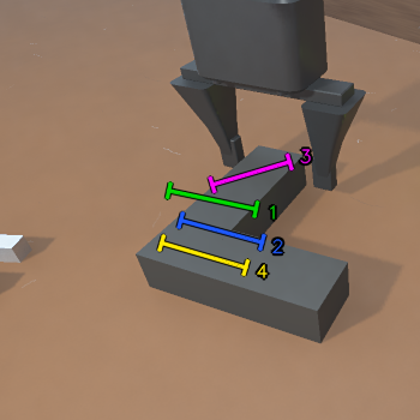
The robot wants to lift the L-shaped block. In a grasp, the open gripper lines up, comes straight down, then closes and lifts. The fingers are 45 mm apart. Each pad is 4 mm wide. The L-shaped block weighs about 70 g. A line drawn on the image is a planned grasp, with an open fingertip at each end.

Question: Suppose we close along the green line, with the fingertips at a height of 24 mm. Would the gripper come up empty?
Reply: Yes.
